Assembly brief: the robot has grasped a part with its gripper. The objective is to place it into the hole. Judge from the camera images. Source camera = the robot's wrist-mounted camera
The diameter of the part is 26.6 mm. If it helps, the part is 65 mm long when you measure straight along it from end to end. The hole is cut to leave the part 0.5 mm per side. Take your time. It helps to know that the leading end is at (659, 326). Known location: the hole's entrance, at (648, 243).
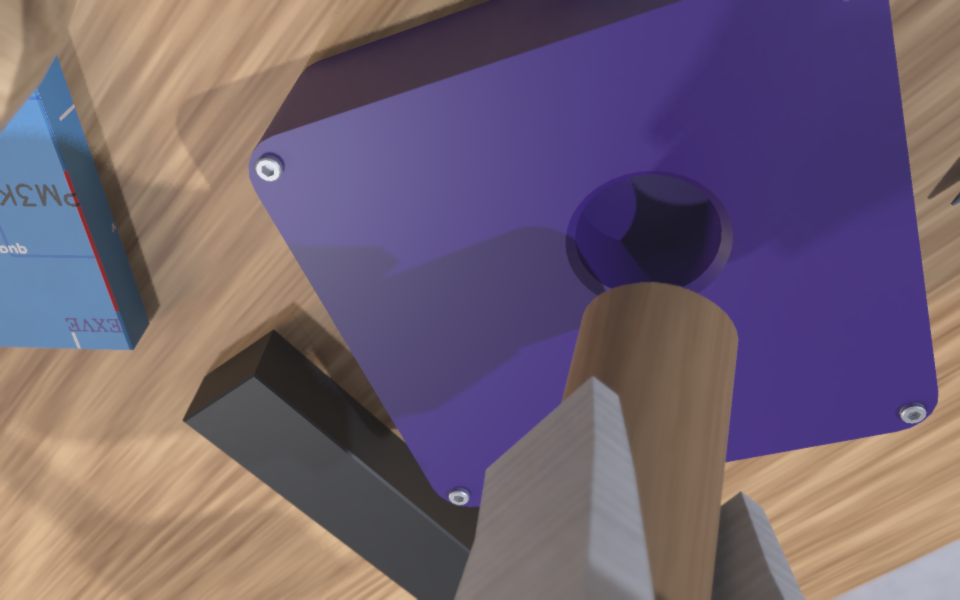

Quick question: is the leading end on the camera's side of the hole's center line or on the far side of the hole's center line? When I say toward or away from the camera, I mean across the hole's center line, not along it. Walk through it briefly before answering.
Leading end at (659, 326), hole at (648, 243)
Gap along the axis ≈ 21.5 mm
Pushed straight in, it lands at (653, 255)
Its miss has a component of 13.0 px away from the camera
Scale that way ≈ 4.33 px/mm
Offset = 13.0 / 4.33 = 3.0 mm
So: far side
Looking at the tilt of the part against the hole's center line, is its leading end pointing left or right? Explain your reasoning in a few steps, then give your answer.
Leading end at (659, 326)
20 mm back along its center line: (642, 422)
If it were straight, that would be at (667, 407)
The difference has a component of 25.9 px left
At about 6.45 px/mm, that's 25.9 / 6.45 = 4.0 mm
Its rear end leans asin(4.0 / 20) = 12° that way, so its leading end points right
So: right
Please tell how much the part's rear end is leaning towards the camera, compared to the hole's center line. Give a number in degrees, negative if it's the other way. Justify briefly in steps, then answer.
If it were straight, the part would be seen about 39° from end-on
It's seen about 51° from end-on
Its rear end leans 51 - 39 = 12° away from the camera, so its leading end points towards the camera
So: -12
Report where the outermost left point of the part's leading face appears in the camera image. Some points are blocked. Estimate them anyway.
(595, 321)
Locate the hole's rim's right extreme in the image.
(722, 235)
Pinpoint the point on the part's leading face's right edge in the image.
(726, 331)
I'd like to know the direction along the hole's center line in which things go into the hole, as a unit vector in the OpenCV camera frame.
[0.10, -0.61, 0.79]
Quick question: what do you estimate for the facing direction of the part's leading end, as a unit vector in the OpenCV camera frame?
[0.26, -0.75, 0.61]
